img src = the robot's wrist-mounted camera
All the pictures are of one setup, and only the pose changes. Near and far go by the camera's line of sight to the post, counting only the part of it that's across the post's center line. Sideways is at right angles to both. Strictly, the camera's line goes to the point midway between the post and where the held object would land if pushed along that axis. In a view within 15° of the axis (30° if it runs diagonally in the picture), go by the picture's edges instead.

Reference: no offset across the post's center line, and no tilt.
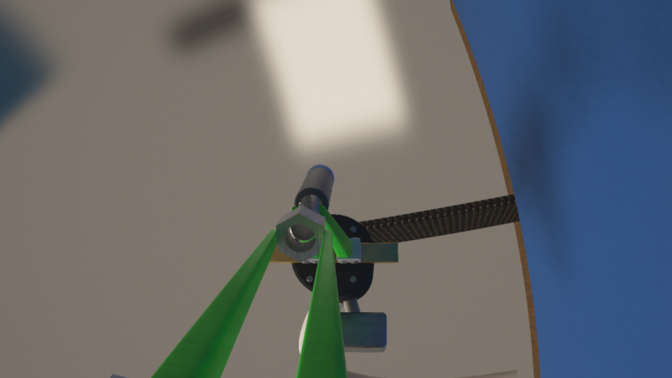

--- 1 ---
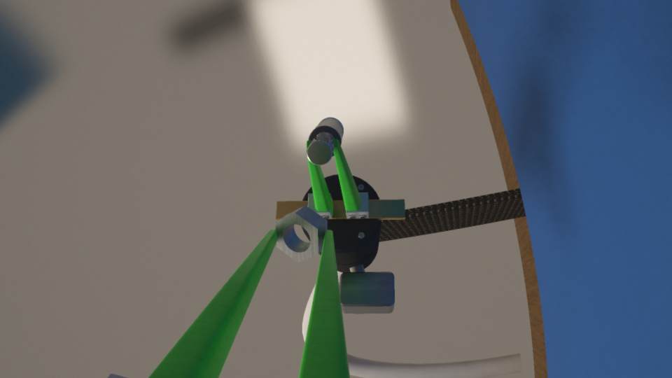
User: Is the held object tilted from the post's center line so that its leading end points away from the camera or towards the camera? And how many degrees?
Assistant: 7 deg towards
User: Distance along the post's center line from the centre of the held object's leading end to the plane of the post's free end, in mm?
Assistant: Unclear when looking along the axis: roughly 14 to 31 mm. A side view would settle it.

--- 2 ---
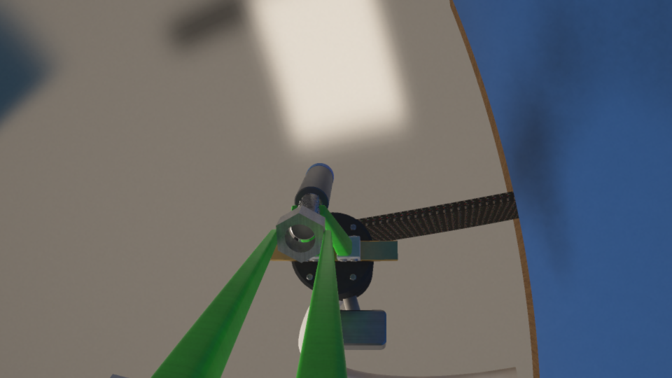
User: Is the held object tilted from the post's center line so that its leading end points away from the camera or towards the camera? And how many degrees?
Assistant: 0 deg
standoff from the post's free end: 0.6 mm

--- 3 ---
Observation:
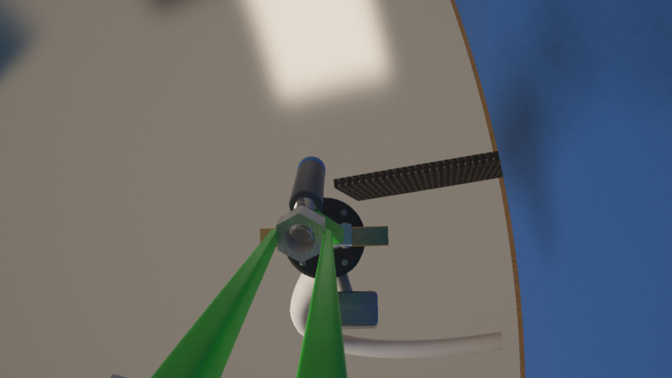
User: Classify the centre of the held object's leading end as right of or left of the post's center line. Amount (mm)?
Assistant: 0.5 mm right
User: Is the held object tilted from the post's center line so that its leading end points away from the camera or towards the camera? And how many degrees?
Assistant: 7 deg away
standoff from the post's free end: 1.6 mm

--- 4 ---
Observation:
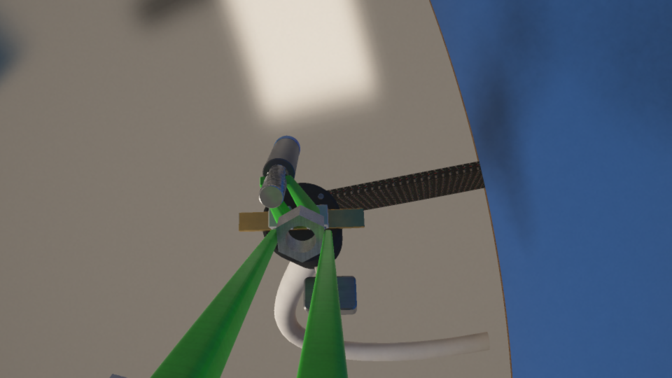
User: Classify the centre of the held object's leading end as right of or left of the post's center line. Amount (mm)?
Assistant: 16.2 mm right
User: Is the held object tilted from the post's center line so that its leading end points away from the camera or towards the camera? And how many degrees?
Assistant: 0 deg
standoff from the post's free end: 15.6 mm

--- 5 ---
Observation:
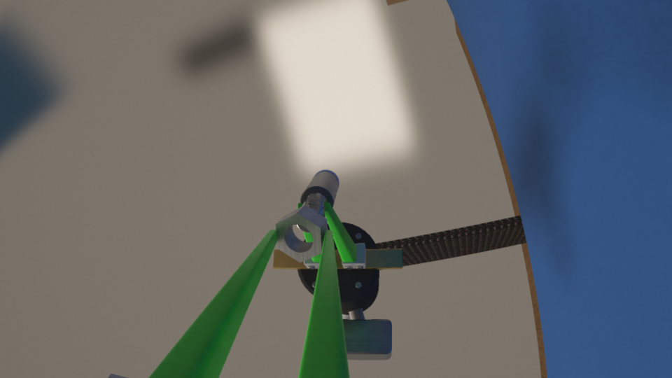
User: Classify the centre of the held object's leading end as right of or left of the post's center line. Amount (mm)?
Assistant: 0.6 mm right
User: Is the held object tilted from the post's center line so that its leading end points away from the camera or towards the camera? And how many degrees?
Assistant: 9 deg towards
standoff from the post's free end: 7.0 mm
